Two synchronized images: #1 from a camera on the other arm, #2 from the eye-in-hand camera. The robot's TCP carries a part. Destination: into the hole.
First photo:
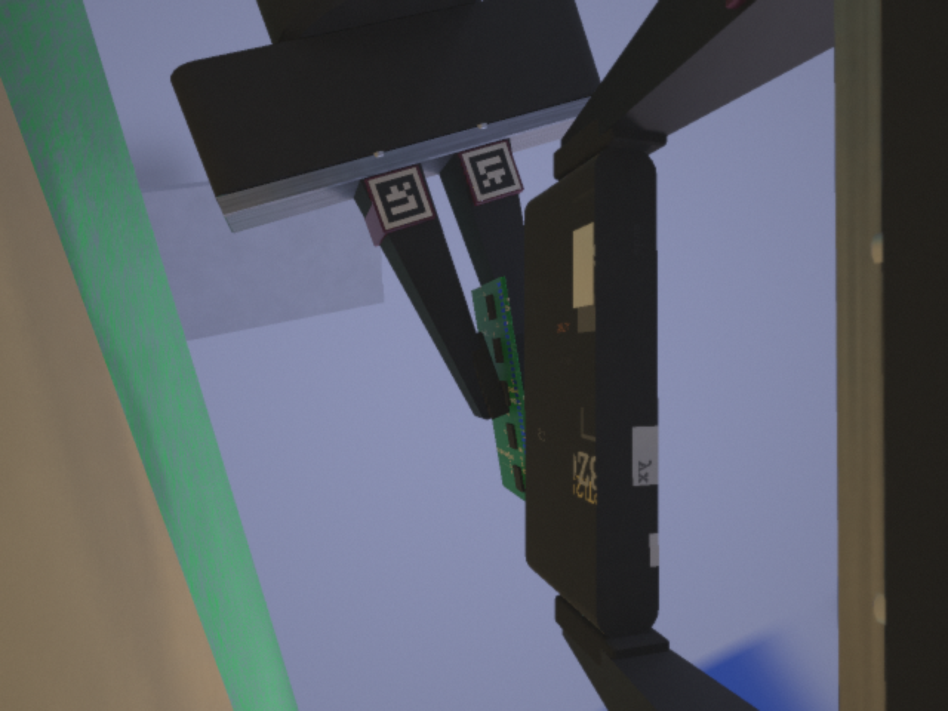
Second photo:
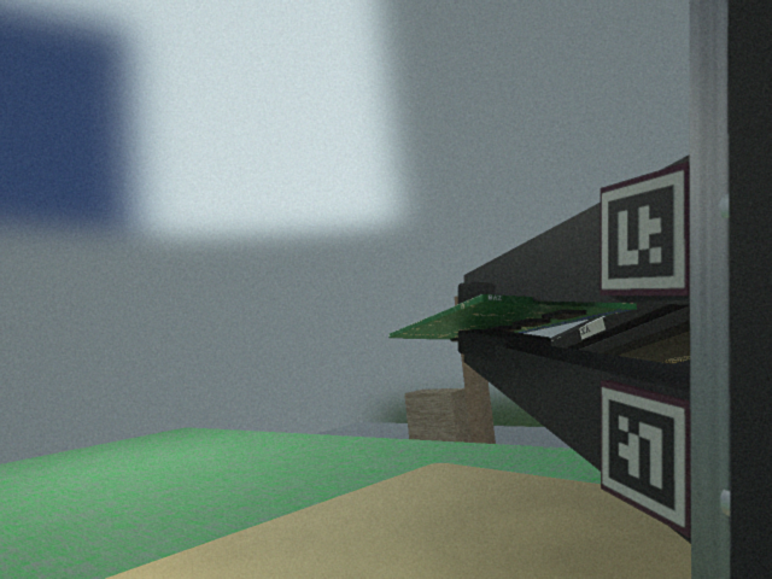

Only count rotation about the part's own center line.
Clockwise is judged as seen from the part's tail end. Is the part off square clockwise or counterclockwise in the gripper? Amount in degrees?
10.8 deg counterclockwise
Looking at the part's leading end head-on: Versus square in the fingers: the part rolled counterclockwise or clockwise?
clockwise
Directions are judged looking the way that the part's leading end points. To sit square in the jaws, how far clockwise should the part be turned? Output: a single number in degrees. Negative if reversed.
+10.8
